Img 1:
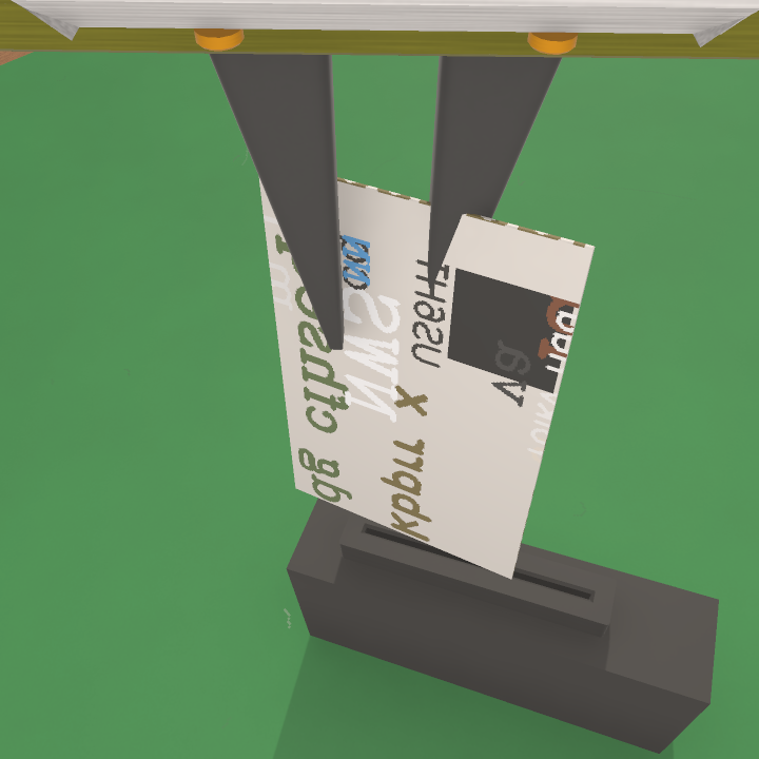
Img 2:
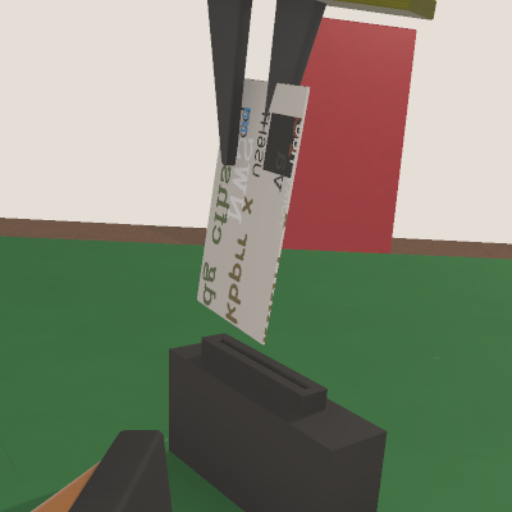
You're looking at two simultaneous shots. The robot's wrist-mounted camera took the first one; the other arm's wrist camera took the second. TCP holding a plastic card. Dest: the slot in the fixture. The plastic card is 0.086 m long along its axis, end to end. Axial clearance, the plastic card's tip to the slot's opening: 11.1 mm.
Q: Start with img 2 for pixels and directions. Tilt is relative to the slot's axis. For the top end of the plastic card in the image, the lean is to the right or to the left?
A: right

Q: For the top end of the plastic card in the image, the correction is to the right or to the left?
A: left

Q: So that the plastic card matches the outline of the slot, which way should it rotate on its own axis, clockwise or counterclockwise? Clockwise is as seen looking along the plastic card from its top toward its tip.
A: counterclockwise

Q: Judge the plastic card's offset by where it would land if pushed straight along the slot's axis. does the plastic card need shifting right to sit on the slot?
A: yes

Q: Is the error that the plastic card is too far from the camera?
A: Yes

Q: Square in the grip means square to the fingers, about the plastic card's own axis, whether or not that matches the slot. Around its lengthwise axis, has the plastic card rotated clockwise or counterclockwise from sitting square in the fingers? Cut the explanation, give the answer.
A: clockwise

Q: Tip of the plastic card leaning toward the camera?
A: Yes
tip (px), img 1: (399, 530)
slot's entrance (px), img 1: (473, 561)
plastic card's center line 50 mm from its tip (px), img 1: (405, 373)
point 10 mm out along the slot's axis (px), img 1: (475, 541)
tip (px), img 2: (228, 321)
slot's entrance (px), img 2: (260, 361)
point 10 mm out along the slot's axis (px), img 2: (261, 336)
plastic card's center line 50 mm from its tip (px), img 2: (249, 187)
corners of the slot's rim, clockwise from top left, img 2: (219, 339), (222, 339), (307, 386), (303, 387)
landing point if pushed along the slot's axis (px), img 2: (227, 348)
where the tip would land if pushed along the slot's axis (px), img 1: (400, 552)
